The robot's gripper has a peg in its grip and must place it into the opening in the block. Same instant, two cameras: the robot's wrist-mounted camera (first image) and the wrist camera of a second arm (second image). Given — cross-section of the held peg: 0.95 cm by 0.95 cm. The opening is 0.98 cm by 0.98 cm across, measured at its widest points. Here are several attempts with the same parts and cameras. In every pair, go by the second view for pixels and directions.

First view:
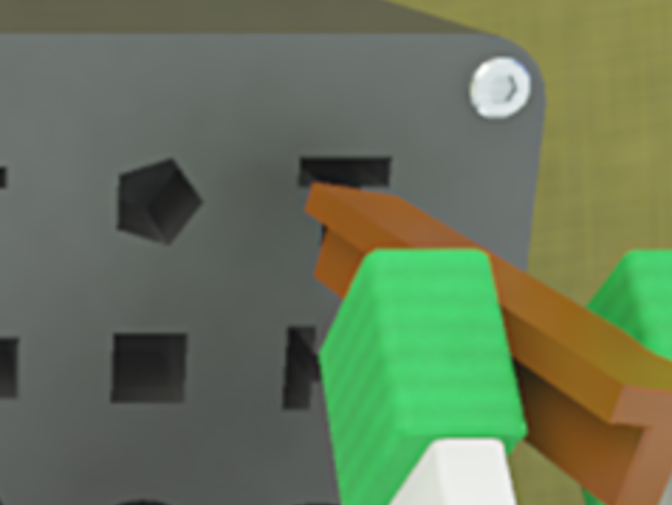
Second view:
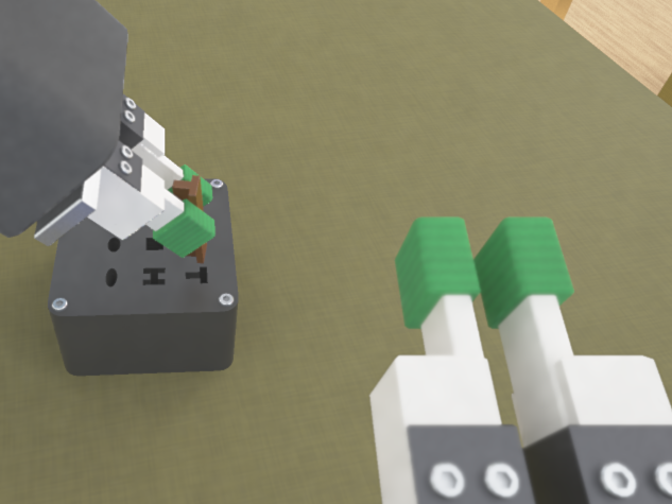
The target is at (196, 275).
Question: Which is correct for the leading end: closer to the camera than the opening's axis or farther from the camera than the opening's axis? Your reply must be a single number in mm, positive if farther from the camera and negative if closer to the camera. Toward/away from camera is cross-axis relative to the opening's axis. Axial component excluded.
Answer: 3.0
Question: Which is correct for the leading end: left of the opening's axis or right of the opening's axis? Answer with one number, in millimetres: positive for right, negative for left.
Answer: -0.8
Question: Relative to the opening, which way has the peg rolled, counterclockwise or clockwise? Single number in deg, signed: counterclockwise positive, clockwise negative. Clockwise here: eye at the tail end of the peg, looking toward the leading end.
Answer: -11
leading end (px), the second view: (194, 253)
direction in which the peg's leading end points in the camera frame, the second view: [0.02, 0.53, 0.85]

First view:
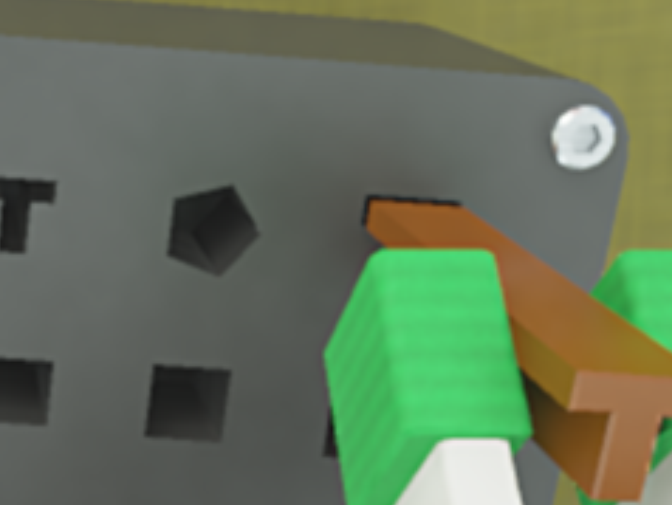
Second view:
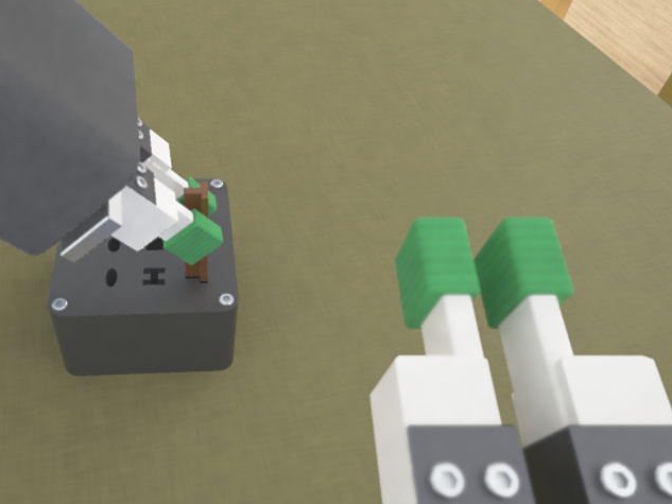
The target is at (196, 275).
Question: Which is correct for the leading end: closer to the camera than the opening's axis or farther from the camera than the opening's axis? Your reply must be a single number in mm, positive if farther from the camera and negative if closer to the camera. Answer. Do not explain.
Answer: 0.0
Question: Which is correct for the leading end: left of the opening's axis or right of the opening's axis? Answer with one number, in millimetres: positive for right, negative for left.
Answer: -0.1
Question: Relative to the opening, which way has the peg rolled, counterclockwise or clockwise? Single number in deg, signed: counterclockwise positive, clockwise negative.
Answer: 0
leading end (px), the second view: (196, 273)
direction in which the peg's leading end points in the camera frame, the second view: [-0.04, 0.69, 0.72]

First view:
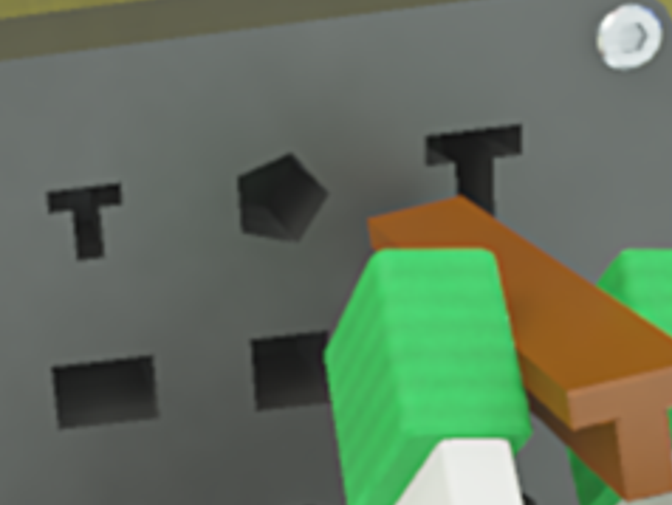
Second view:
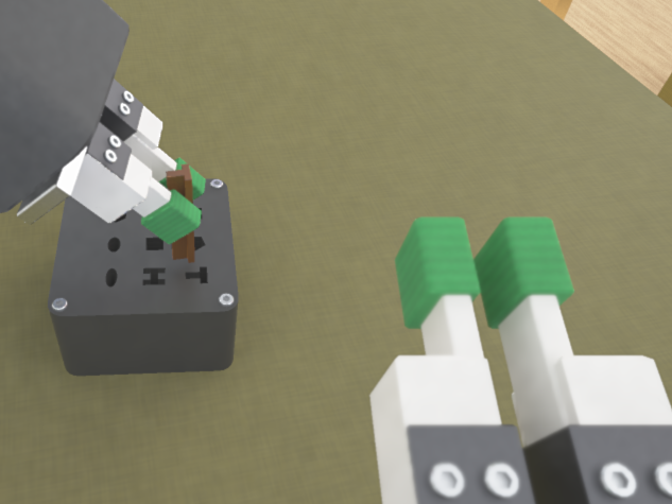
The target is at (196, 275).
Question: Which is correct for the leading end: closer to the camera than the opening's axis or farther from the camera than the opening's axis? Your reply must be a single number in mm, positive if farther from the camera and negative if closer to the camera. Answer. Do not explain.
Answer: 7.1
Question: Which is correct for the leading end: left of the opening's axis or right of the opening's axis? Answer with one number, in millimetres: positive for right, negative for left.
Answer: -6.0
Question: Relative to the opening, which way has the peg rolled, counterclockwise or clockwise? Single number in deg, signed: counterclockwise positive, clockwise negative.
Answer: 7
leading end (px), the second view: (183, 256)
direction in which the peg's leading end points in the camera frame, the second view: [-0.02, 0.67, 0.74]

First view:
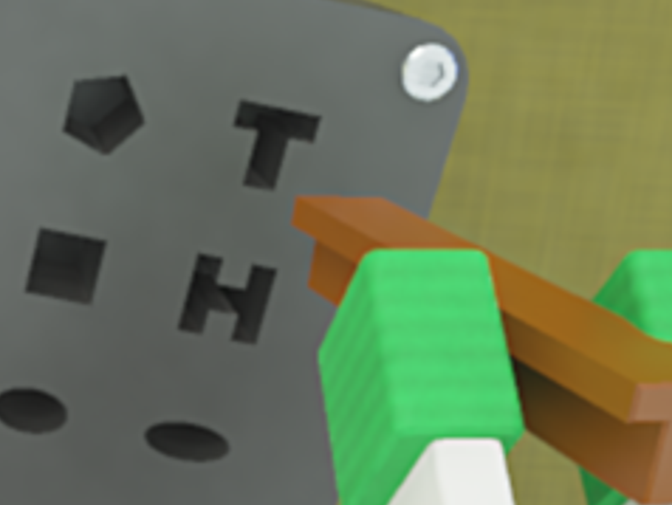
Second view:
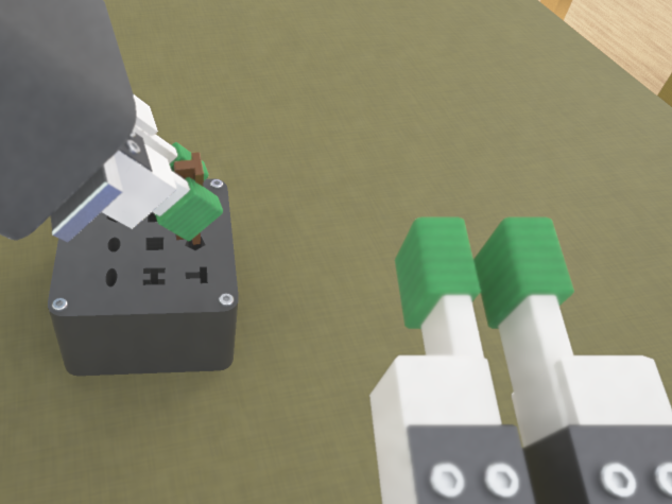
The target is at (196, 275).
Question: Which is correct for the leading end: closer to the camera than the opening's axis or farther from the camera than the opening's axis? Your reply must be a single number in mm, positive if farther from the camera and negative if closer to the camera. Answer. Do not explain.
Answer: -1.4
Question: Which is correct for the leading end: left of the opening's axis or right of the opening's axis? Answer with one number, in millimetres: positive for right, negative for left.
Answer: -3.9
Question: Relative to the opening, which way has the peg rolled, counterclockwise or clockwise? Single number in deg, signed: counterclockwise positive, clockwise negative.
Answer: 7
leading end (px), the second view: (187, 235)
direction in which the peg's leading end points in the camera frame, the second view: [-0.07, 0.49, 0.87]

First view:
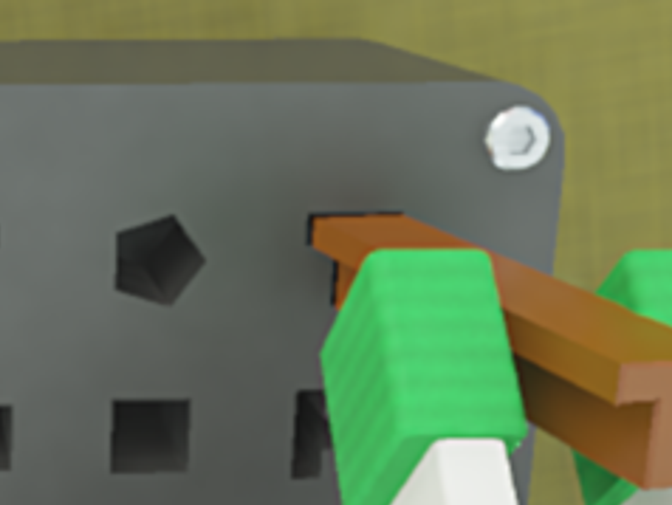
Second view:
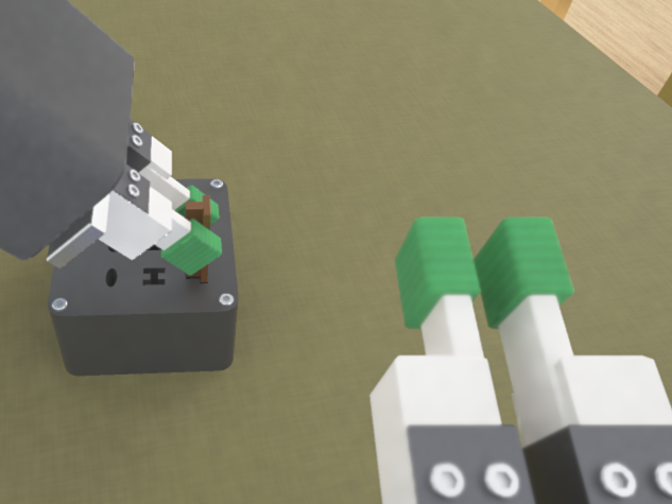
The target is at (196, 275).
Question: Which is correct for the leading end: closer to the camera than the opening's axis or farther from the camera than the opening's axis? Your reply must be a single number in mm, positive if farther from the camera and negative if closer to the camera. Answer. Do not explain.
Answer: 0.1
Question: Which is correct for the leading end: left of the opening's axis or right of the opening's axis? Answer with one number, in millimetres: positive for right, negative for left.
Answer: 0.0
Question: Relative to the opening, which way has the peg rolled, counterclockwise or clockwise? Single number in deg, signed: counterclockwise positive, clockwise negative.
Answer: 0
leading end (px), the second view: (196, 273)
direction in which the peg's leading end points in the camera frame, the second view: [-0.05, 0.57, 0.82]

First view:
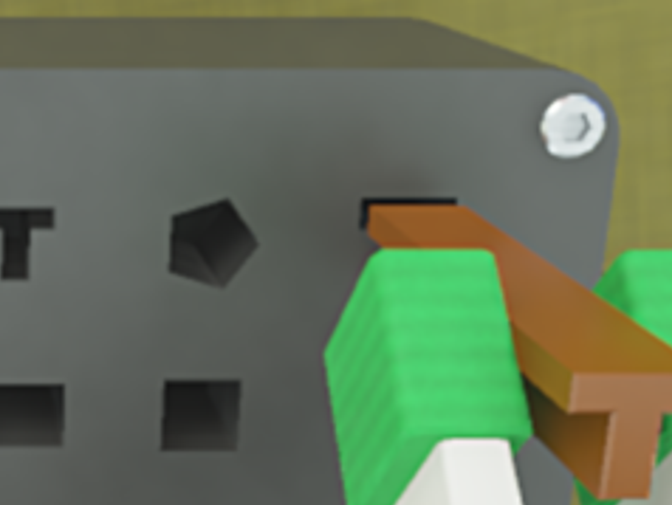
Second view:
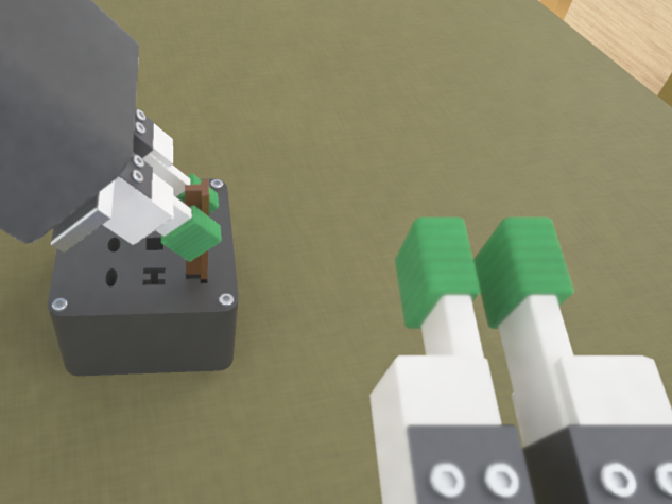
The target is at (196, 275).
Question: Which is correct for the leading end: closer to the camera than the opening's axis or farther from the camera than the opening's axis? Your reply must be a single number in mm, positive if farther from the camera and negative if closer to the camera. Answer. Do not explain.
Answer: 0.0
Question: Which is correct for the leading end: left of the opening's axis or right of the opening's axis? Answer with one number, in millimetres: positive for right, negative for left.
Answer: 0.0
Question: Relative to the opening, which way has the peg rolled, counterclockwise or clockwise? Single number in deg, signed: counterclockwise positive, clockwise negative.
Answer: 0
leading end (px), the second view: (196, 271)
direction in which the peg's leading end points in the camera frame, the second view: [-0.04, 0.69, 0.72]
